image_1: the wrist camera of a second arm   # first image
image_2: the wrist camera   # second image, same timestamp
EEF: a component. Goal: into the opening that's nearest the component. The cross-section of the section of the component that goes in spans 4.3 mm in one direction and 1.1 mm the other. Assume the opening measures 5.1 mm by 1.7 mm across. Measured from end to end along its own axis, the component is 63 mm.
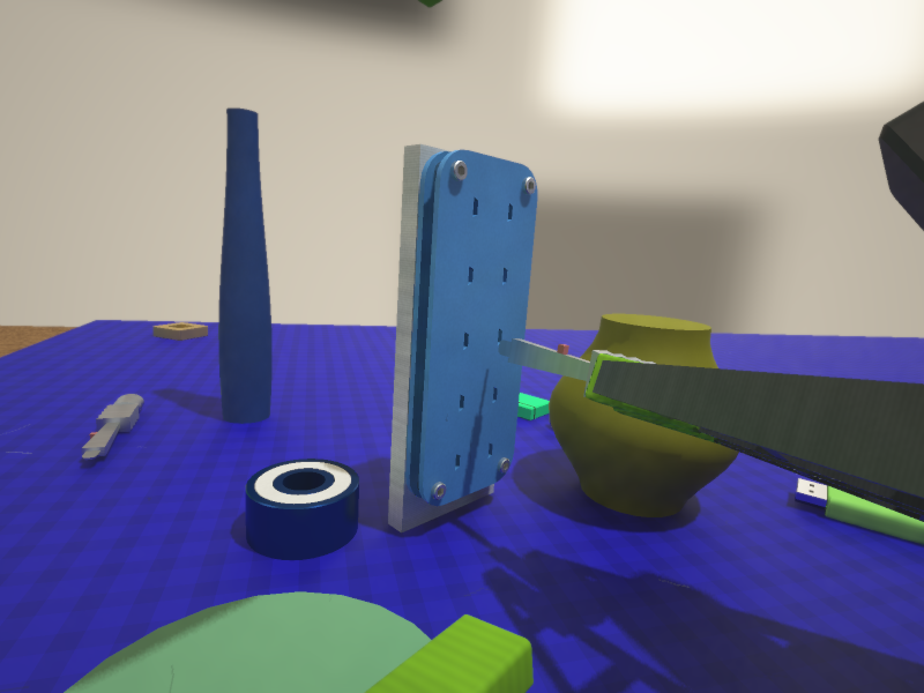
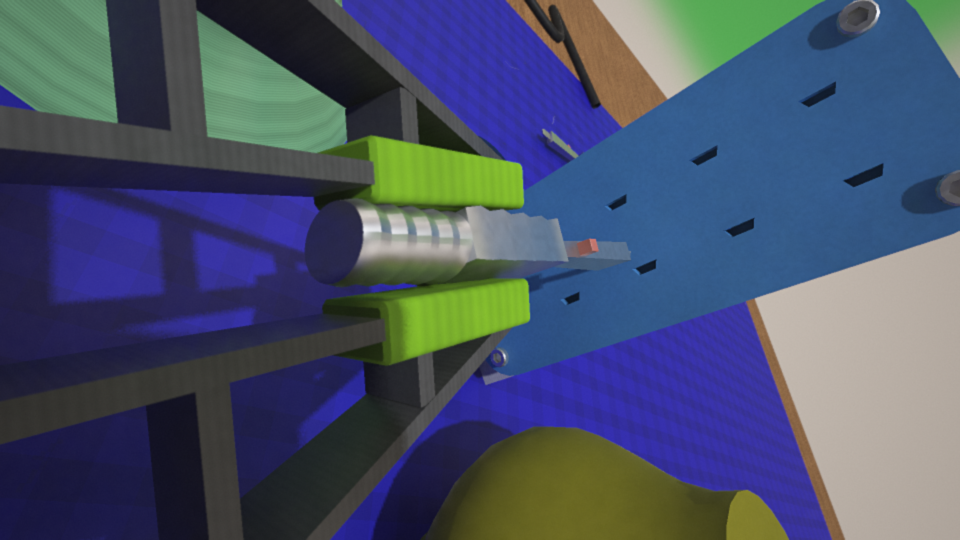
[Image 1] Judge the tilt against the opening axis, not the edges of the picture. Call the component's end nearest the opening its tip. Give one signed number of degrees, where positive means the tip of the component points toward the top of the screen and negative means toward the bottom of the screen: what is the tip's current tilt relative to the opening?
2
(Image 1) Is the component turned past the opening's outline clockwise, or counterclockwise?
clockwise
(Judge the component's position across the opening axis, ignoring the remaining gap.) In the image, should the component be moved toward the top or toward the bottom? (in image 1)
Top
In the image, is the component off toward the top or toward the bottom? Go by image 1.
Bottom
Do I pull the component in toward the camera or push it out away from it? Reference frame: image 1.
Push it out away from the camera, 2.8 mm.
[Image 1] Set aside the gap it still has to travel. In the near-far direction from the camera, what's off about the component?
It's too near the camera.
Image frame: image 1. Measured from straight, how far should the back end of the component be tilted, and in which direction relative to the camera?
4°, away from the camera
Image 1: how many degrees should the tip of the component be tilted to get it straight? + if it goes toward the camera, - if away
+4°
